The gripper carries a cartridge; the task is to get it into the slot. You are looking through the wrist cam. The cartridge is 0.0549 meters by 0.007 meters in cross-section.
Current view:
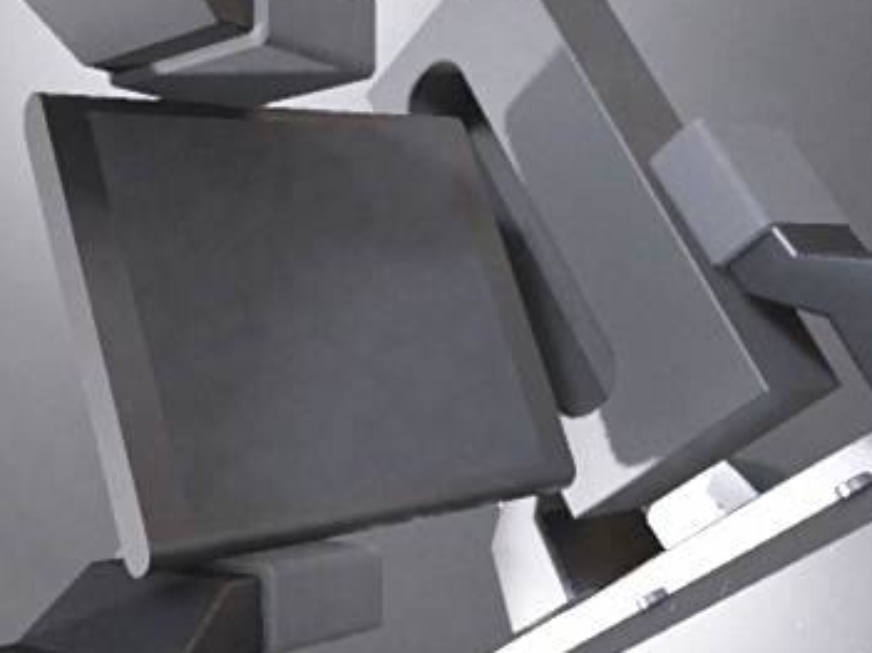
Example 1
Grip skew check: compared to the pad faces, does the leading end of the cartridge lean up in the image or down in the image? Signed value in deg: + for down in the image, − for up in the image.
-5

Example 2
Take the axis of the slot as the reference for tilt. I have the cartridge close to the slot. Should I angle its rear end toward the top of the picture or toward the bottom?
Top

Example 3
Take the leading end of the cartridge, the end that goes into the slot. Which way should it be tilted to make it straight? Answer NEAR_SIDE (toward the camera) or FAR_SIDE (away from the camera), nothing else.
FAR_SIDE

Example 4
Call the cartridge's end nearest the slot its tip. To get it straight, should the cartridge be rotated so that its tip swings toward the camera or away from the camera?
Away from the camera

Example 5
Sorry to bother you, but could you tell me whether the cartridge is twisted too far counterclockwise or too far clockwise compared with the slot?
Clockwise

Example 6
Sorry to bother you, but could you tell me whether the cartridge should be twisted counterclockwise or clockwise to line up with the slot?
Counterclockwise

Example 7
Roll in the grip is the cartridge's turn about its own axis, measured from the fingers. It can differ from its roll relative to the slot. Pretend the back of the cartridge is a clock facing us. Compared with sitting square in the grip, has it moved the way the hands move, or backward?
It has moved backward, 20°.

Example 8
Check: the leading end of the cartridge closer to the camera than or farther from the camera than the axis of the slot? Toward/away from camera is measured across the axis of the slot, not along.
closer

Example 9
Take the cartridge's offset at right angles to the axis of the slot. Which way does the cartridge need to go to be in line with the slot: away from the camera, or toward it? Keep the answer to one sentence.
It needs to go away from the camera.
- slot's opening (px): (502, 230)
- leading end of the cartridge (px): (502, 299)
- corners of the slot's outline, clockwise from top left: (446, 44), (628, 382), (563, 431), (397, 103)
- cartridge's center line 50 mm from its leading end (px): (165, 320)
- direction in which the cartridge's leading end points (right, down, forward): [0.81, -0.11, 0.58]
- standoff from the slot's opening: 8.6 mm
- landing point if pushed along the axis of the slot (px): (541, 300)
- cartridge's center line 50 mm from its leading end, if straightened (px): (195, 289)
